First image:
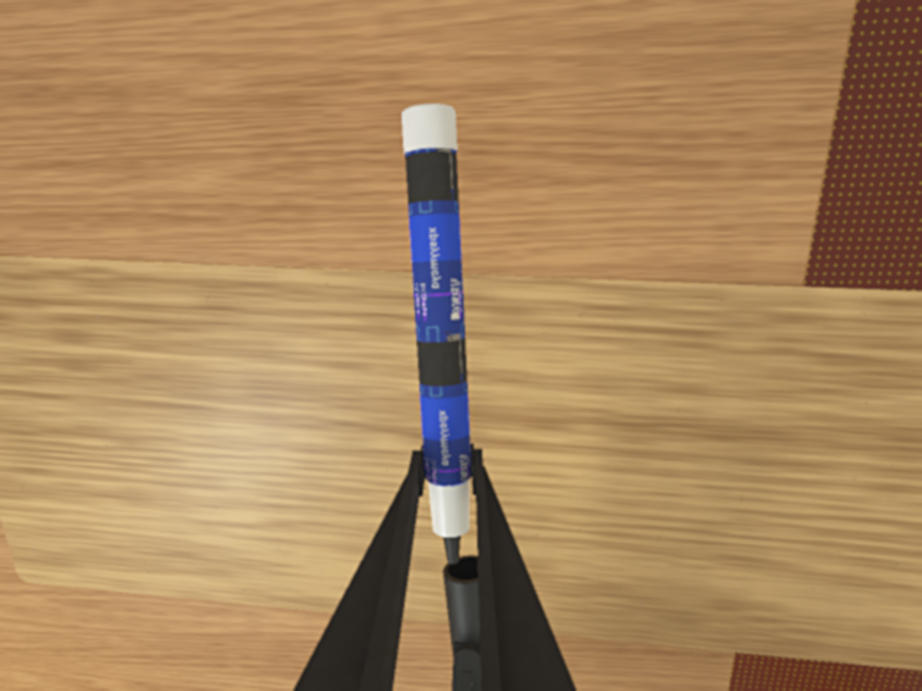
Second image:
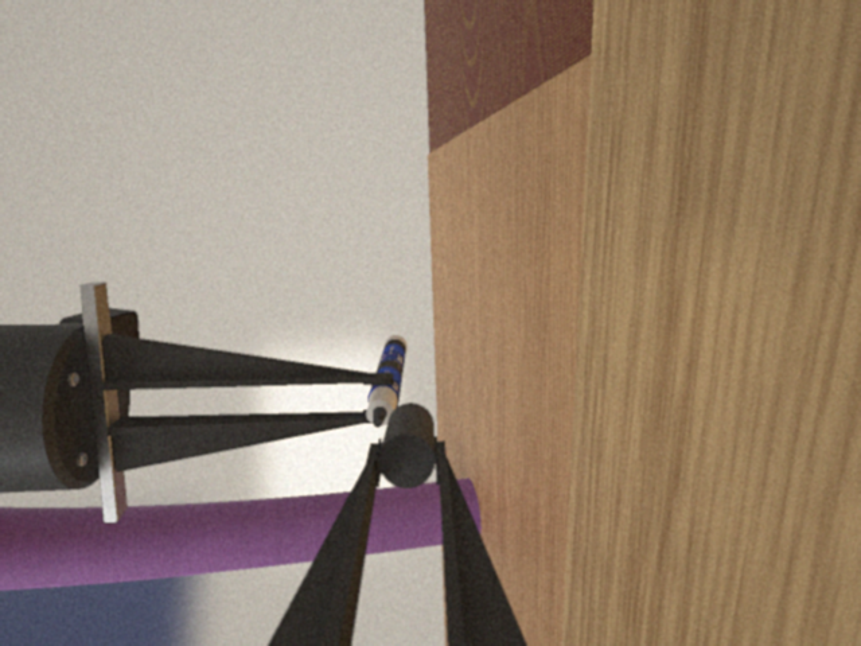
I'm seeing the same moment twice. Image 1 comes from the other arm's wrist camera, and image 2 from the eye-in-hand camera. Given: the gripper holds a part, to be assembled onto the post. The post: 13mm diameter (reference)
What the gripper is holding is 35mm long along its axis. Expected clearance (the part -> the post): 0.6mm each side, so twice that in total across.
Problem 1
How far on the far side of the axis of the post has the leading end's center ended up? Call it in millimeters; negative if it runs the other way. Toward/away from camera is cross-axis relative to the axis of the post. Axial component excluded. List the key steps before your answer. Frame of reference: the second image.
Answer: The second image: leading end at (411, 425), post at (377, 423)
The first image: leading end at (467, 568), post at (453, 560)
Let g be the gap along the axis, d the offset away from the second image's camera, and s the offset to the right in the second image
s ≈ 13.0 mm
In the second image it looks -2.1 mm out along the axis: 0.38 g + 0.92 d - 0.08 s = -2.1
In the first image it looks 2.9 mm out along the axis: 0.86 g + 0.04 d - 0.51 s = 2.9
Solving: g = 11.4 mm, d = -5.8 mm
Answer: -5.8

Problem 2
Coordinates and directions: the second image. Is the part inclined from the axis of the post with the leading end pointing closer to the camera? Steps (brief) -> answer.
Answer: Leading end at (411, 425)
30 mm back along its center line: (407, 455)
If it were straight, that would be at (408, 461)
The difference has a component of 4.9 px closer to the camera
At about 2.92 px/mm, that's 4.9 / 2.92 = 1.7 mm
Its back end leans asin(1.7 / 30) = 3° that way, so its leading end points farther from the camera
Answer: no

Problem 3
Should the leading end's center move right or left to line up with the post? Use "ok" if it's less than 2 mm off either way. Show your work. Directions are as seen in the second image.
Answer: Leading end at (411, 425), post at (377, 423)
Gap along the axis ≈ 11.4 mm
Pushed straight on, it lands at (411, 414)
Its miss has a component of 32.3 px right
Scale that way ≈ 2.48 px/mm
Offset = 32.3 / 2.48 = 13.0 mm
Answer: left
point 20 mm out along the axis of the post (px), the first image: (456, 617)
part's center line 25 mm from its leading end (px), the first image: (475, 634)
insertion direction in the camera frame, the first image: [-0.05, -0.99, -0.15]
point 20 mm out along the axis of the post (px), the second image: (372, 444)
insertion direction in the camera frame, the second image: [0.02, -0.17, 0.98]
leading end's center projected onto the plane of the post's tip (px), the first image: (466, 537)

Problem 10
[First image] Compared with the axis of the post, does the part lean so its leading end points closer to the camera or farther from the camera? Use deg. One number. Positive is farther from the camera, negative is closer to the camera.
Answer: 1
